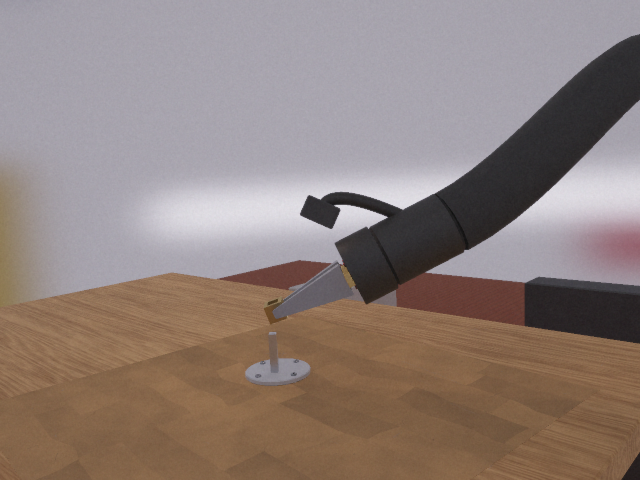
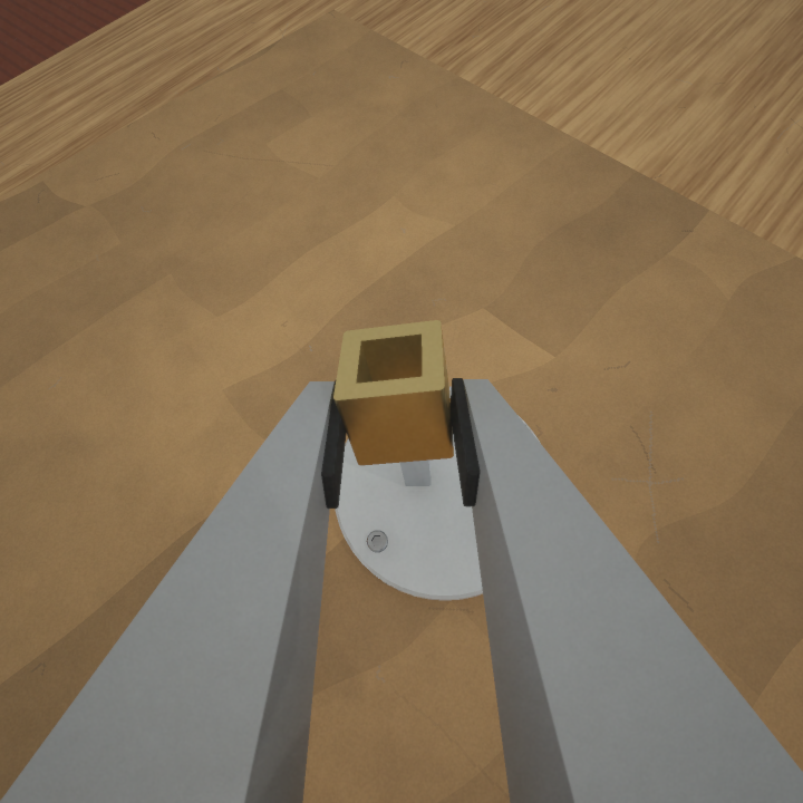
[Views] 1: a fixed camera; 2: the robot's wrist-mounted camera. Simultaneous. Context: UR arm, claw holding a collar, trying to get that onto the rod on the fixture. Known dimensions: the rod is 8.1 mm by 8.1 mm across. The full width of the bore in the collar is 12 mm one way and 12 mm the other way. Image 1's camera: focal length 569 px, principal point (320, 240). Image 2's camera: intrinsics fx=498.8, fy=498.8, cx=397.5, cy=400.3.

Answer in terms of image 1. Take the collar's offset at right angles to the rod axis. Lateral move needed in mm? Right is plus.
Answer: -8.6 mm
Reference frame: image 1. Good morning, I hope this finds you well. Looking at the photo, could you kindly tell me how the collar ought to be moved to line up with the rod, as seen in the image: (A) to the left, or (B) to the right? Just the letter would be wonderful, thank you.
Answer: A
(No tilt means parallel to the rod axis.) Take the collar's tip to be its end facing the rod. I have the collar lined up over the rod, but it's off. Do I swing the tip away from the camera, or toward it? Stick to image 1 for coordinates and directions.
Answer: Toward the camera.
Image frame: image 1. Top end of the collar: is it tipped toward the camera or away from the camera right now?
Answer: toward
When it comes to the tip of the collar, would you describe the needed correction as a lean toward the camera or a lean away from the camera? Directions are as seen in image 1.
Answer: Toward
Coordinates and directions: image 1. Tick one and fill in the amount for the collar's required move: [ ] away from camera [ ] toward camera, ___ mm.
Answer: Away from camera, 0.9 mm
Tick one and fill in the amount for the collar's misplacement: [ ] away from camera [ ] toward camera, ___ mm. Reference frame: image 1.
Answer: Toward camera, 0.9 mm
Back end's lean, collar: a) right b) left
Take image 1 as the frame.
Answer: b
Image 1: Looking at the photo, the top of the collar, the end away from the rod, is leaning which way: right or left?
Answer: left
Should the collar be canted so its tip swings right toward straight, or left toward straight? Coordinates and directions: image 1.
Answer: Left
